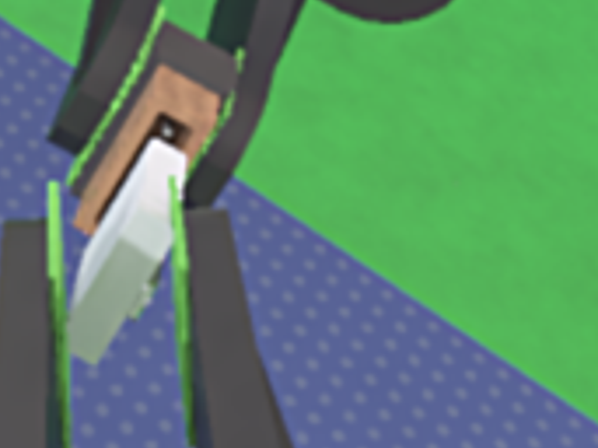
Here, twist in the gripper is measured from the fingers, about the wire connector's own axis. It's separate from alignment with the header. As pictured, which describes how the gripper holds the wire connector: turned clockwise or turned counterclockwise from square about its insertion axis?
It's held turned clockwise from square.
